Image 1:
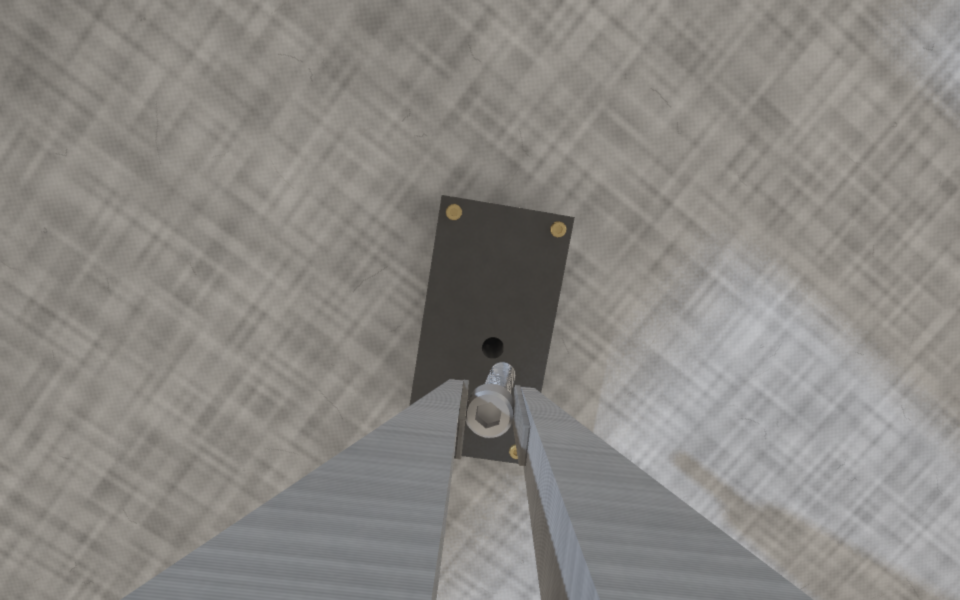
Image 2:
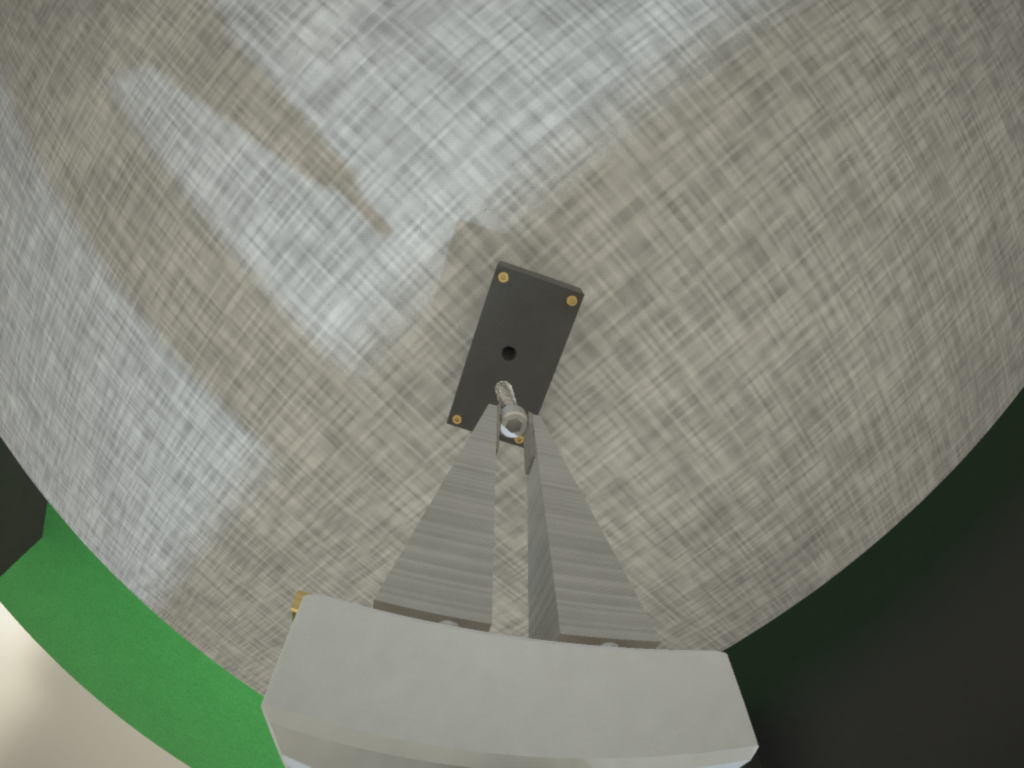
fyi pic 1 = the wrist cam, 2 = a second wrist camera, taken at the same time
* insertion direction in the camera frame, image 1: [-0.04, -0.17, 0.98]
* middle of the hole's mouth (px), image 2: (508, 353)
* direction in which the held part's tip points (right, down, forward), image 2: [-0.13, -0.40, 0.91]
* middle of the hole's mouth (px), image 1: (492, 347)

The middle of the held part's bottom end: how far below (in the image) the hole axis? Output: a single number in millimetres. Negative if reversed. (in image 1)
-3.4

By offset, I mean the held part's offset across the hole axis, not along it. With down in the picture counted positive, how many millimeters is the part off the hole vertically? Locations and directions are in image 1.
-3.4 mm
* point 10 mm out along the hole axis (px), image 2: (508, 358)
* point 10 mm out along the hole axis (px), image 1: (494, 354)
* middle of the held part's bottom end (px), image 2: (503, 387)
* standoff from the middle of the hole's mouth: 45.4 mm
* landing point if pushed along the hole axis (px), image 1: (493, 339)
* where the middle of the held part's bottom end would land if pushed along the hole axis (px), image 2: (507, 359)
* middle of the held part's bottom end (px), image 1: (502, 374)
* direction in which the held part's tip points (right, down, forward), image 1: [0.14, -0.15, 0.98]

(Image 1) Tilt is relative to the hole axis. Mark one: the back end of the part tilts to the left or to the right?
left
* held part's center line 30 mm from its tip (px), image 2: (511, 416)

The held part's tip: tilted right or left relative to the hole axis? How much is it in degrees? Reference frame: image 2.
left, 10°

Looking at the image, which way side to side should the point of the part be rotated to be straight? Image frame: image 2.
Right

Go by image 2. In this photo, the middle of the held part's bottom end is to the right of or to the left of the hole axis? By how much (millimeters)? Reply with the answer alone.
left, 0.2 mm
